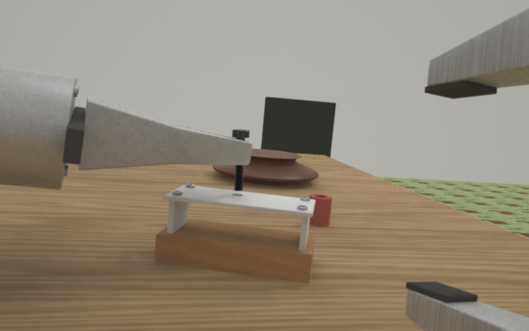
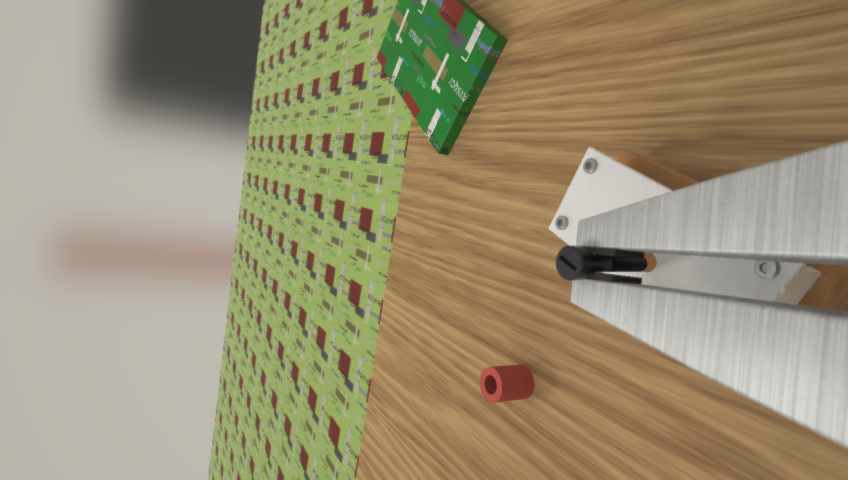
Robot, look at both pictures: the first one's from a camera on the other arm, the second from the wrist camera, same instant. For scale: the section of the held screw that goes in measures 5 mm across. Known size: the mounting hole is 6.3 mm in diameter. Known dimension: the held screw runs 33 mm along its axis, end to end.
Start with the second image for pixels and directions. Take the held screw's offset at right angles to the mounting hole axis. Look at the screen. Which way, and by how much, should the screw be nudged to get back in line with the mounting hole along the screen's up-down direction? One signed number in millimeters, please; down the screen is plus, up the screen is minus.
-0.7 mm

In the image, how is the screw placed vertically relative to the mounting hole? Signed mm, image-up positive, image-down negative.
-0.7 mm

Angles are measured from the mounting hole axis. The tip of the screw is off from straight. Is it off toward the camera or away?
away

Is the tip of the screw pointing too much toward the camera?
No

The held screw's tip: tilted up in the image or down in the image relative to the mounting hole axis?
up

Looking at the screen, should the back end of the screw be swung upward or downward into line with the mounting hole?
upward

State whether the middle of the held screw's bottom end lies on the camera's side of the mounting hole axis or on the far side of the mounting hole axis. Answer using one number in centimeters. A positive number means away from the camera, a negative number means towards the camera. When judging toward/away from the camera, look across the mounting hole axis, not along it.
+0.07

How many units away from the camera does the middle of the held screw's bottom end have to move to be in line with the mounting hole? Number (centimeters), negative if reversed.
-0.07
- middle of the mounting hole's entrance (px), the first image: (237, 194)
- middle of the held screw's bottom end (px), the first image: (238, 190)
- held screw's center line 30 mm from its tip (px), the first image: (240, 135)
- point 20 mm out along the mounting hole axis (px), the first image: (240, 158)
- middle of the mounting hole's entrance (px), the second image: (647, 262)
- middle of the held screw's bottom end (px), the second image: (640, 263)
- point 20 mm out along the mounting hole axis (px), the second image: (605, 258)
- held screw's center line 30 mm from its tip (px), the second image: (575, 263)
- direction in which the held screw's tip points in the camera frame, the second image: [0.84, 0.04, 0.54]
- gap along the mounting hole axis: 0.23 cm
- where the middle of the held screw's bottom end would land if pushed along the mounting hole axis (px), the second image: (645, 264)
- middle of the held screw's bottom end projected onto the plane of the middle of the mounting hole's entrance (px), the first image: (238, 194)

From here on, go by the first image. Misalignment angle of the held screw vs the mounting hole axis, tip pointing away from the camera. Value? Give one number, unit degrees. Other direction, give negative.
-2

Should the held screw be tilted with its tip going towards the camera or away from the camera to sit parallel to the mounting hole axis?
away
